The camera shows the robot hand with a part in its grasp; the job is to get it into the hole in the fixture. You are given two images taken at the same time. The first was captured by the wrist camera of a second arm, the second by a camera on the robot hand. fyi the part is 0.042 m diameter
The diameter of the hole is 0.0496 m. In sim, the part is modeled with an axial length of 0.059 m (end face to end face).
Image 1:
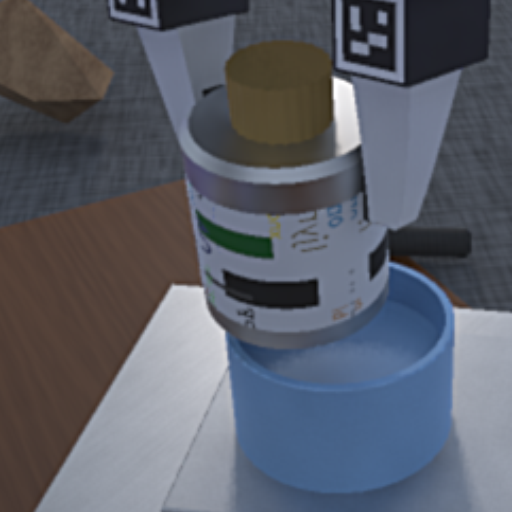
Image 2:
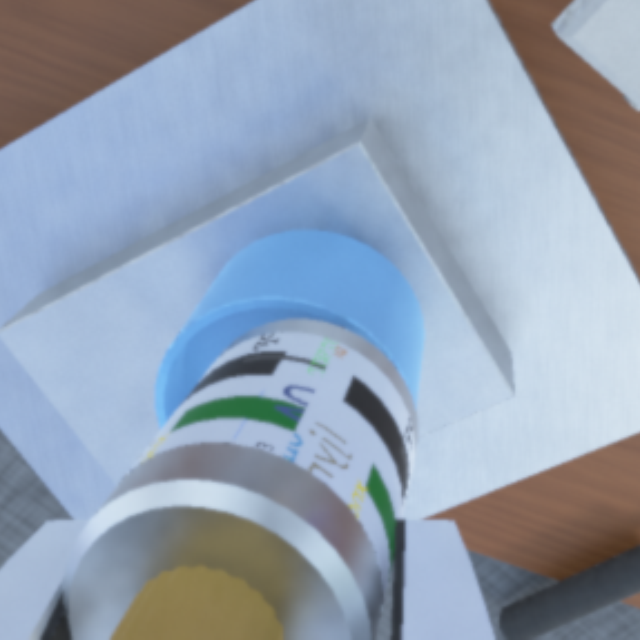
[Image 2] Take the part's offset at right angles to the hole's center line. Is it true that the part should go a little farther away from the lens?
Yes

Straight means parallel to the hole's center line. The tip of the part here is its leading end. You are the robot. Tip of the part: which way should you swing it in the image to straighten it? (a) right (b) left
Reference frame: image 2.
b

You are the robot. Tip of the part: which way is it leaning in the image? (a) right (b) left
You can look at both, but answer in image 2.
a

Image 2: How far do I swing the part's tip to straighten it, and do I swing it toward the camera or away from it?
4°, toward the camera
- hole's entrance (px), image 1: x=340, y=316
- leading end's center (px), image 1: x=298, y=292
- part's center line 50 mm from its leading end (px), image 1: x=281, y=105
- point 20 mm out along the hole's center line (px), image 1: x=337, y=244
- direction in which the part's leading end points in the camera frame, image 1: [-0.01, 0.79, 0.62]
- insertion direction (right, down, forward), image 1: [-0.01, 0.85, 0.52]
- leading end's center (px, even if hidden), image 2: x=311, y=415
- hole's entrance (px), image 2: x=283, y=415
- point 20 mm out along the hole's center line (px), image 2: x=254, y=492
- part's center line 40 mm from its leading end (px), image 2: x=229, y=589
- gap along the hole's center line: 6.9 mm
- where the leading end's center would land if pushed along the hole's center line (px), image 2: x=318, y=392
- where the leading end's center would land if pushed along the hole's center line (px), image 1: x=299, y=316
